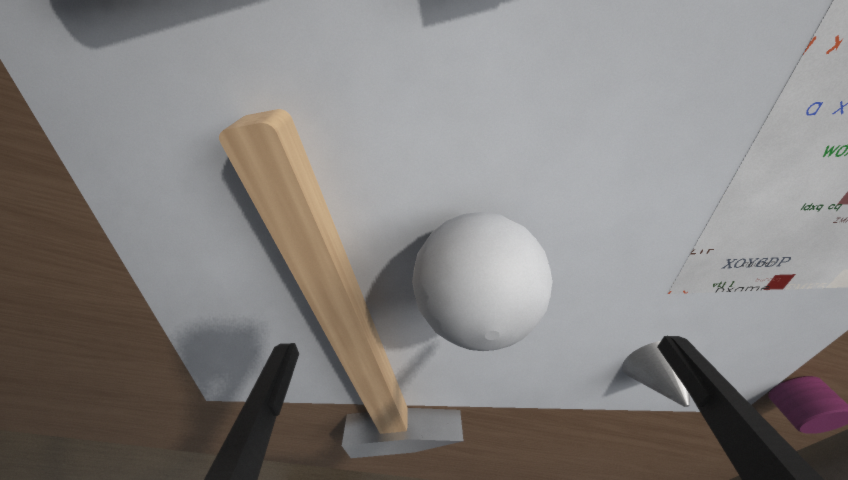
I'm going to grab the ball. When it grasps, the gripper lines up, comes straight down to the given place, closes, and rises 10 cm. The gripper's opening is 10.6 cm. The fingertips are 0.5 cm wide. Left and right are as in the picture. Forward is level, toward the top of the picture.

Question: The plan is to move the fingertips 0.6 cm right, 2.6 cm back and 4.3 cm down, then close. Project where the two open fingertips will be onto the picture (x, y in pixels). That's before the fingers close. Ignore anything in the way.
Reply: (353, 301) and (591, 296)

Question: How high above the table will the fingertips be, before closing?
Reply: 3.8 cm

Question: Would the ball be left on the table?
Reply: No.

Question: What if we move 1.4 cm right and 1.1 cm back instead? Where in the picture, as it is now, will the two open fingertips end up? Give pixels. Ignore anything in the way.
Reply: (351, 368) and (689, 361)

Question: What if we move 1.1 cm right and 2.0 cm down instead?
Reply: (346, 297) and (656, 291)
